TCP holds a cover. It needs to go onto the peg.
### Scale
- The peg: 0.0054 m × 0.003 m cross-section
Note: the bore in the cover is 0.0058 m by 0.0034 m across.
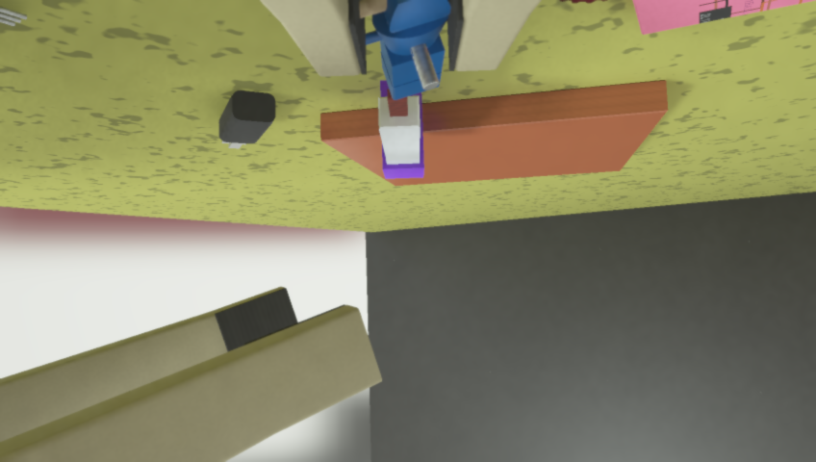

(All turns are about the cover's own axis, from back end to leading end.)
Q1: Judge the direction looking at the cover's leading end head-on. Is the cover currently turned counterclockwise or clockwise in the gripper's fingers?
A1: clockwise
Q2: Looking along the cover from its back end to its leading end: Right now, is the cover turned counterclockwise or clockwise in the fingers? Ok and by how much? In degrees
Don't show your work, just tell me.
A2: 16 deg counterclockwise
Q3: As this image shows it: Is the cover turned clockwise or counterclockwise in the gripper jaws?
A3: counterclockwise
